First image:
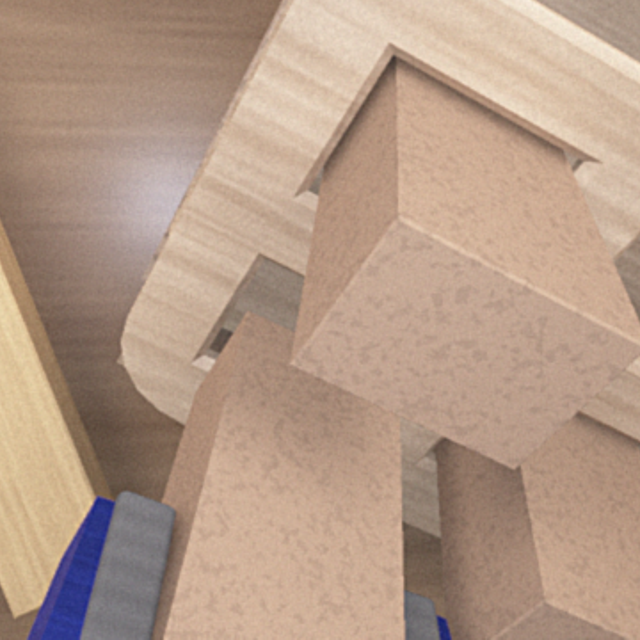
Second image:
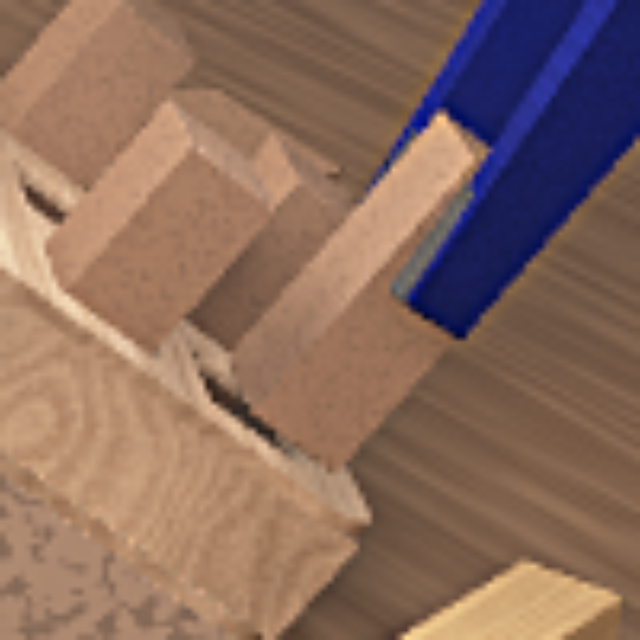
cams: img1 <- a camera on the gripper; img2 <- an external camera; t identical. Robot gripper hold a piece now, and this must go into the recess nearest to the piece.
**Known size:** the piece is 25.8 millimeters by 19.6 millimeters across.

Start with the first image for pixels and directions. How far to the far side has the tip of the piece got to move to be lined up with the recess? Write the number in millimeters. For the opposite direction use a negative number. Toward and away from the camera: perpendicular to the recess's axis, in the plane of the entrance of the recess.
-6
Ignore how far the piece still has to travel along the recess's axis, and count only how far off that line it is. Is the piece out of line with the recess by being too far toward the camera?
No
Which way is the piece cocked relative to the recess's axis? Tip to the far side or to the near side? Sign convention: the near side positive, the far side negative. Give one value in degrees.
0
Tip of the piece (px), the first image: (295, 386)
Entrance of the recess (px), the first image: (313, 354)
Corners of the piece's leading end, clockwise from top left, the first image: (248, 309), (399, 380), (336, 454), (195, 391)
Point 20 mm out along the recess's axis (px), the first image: (299, 458)
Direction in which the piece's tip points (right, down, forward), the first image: [0.10, -0.51, 0.85]
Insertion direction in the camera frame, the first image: [0.10, -0.52, 0.85]
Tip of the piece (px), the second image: (279, 416)
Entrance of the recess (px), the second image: (248, 404)
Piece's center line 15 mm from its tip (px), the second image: (333, 354)
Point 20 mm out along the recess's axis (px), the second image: (321, 322)
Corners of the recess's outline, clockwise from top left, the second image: (189, 340), (279, 407), (309, 471), (216, 402)
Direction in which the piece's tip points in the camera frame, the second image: [-0.62, 0.75, 0.24]
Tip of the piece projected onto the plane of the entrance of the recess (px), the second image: (273, 422)
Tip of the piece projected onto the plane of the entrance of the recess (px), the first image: (296, 378)
